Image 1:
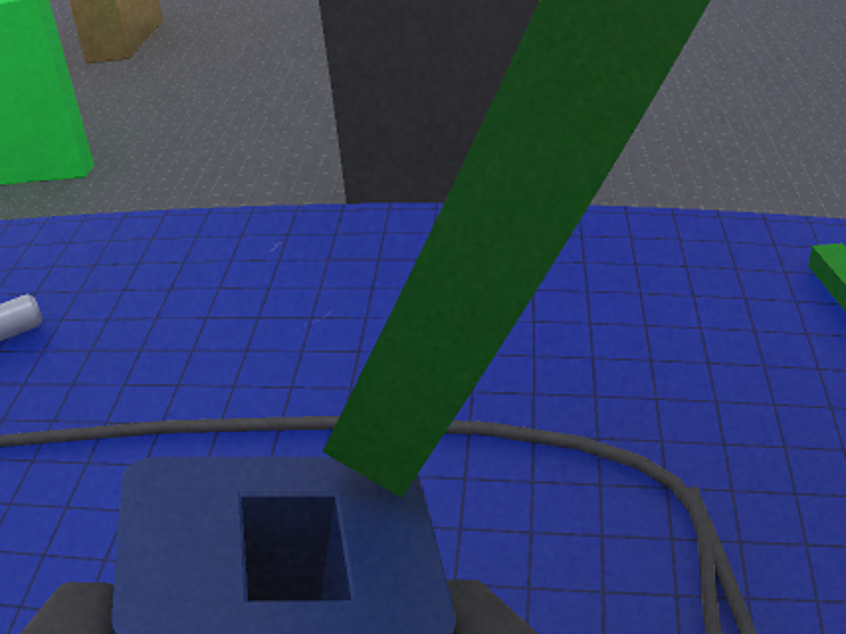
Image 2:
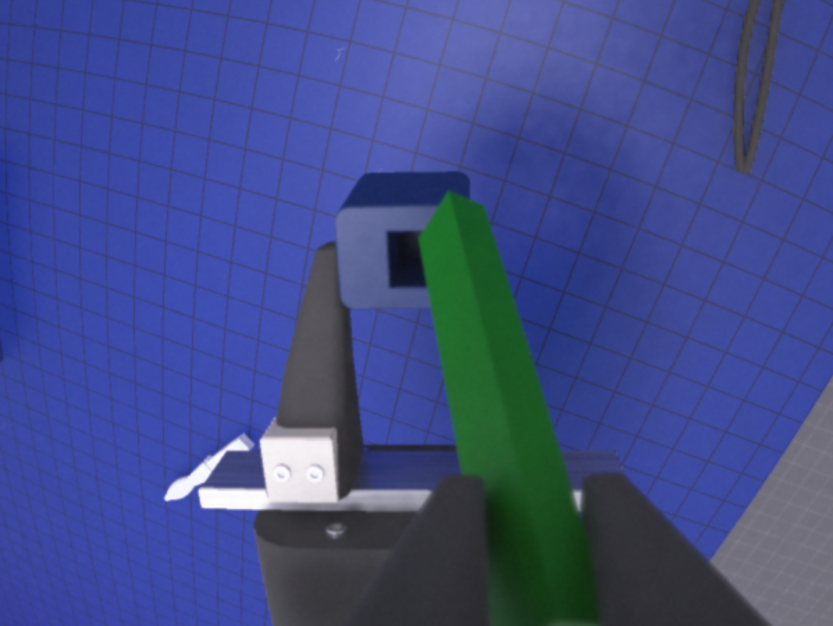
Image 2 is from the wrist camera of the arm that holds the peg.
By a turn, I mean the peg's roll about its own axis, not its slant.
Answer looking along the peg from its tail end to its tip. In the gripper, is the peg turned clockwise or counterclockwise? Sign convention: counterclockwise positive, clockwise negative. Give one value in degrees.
-31
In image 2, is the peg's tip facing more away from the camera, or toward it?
Away
